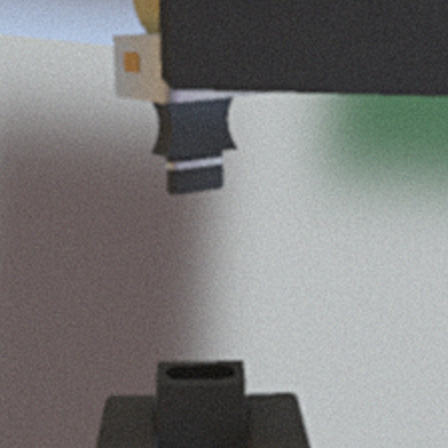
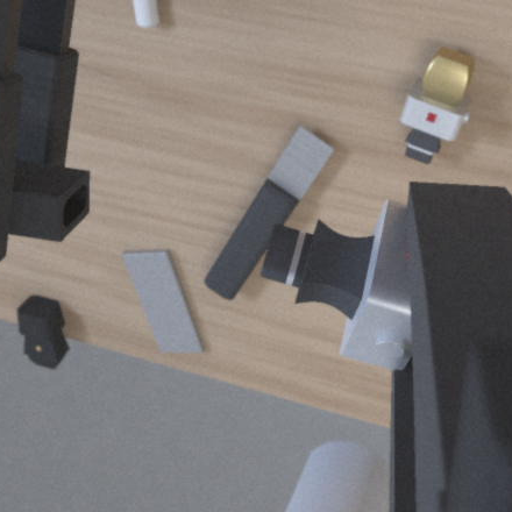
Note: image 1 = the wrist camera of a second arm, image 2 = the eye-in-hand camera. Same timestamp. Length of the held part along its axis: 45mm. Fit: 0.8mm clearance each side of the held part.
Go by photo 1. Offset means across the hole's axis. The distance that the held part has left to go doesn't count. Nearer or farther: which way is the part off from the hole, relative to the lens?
Farther
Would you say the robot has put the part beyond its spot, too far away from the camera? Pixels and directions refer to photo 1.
Yes
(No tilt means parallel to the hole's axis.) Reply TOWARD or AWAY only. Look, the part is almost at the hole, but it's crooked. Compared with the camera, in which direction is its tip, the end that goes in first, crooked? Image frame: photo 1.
TOWARD
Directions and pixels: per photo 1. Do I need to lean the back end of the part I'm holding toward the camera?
Yes.
